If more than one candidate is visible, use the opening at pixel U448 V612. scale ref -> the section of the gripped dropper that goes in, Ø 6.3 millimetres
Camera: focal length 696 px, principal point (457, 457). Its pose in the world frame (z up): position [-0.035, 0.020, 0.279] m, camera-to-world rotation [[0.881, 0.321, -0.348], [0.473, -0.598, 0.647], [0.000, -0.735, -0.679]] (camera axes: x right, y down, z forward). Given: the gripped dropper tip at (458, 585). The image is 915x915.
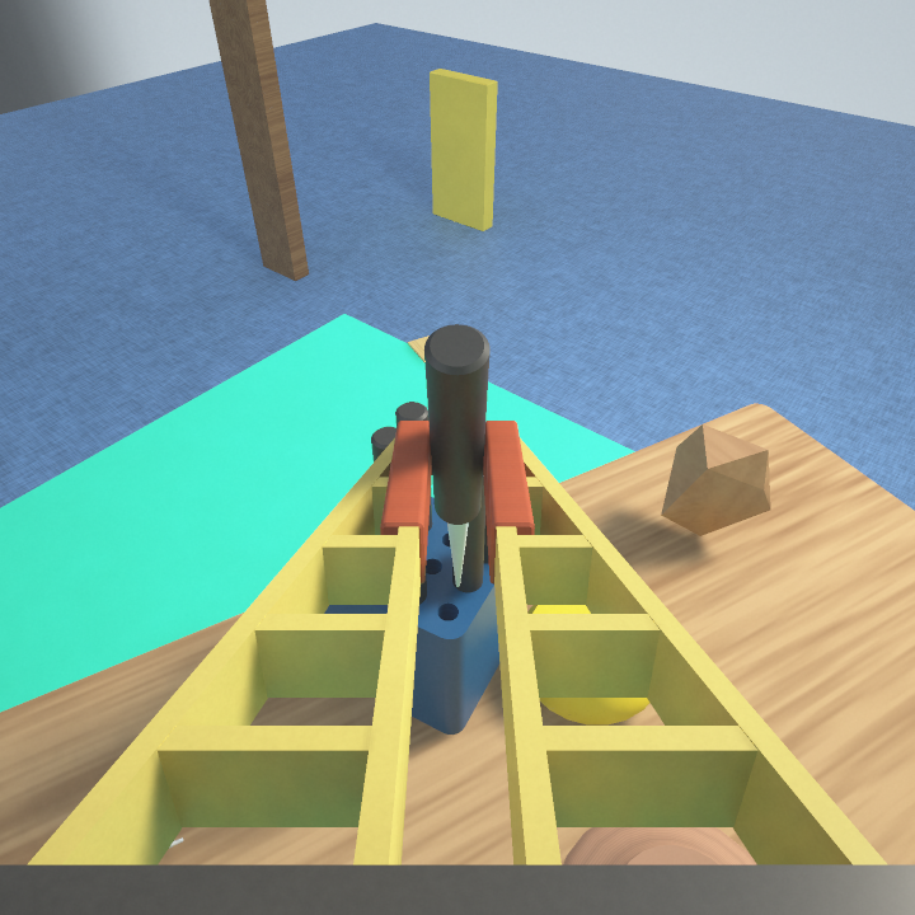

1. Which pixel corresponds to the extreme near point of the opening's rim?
(448, 621)
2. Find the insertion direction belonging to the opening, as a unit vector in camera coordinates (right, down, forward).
[0.00, 0.73, 0.68]
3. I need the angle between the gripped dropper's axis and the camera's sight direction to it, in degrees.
21
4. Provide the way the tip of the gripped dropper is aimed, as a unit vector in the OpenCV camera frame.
[0.00, 0.52, 0.85]
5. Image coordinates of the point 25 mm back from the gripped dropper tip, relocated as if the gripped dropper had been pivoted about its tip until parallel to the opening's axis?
(458, 531)
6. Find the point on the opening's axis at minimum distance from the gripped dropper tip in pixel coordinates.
(447, 550)
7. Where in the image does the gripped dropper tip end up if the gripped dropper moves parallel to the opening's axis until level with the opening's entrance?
(457, 646)
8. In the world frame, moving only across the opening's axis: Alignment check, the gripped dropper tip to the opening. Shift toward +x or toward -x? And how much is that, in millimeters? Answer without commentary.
9.7 mm -x
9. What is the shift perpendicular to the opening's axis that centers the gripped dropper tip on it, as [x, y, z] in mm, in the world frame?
[-9.7, 10.6, 0.0]
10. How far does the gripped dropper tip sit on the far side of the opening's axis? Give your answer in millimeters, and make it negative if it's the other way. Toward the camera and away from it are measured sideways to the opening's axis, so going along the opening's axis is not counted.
-13.9
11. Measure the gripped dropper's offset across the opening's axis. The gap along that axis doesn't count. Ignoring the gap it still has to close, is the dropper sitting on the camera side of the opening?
Yes
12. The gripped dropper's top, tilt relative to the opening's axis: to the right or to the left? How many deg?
0 deg
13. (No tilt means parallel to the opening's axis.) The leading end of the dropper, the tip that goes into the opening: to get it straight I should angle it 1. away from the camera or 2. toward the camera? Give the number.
2
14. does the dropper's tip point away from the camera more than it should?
yes
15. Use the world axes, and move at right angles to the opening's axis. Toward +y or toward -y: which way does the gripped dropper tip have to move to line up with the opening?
+y
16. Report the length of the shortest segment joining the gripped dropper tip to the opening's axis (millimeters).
14.3
